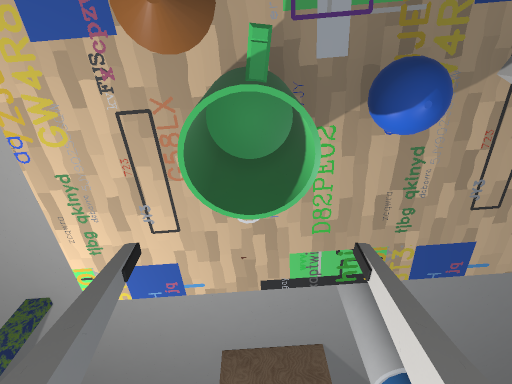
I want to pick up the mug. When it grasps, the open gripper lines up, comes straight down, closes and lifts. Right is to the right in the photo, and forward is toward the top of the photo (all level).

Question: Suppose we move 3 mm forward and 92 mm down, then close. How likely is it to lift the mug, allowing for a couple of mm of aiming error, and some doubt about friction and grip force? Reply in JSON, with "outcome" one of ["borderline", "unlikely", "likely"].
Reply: {"outcome": "likely"}
